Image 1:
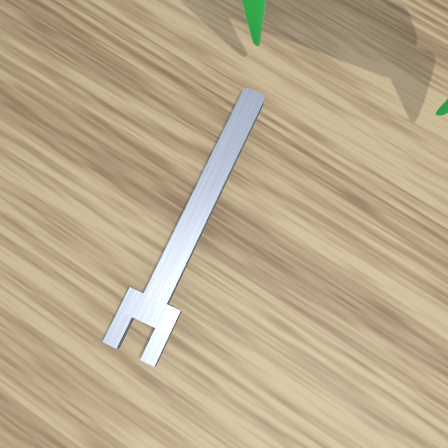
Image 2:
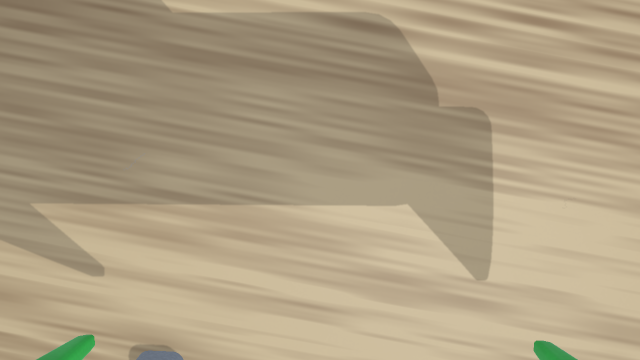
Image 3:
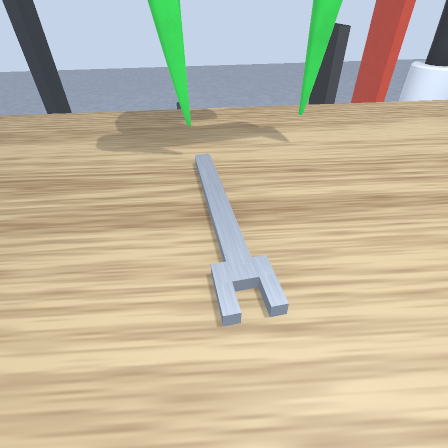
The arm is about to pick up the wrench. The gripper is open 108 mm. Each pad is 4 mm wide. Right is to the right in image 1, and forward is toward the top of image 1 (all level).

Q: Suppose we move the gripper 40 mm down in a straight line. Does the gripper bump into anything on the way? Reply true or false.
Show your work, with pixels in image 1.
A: Path of the gripper's tip: [346, 77] to [331, 108]
Height above the table: 30 mm to -10 mm
After 31 mm, a finger hits the table at [418, 137].
Answer: true
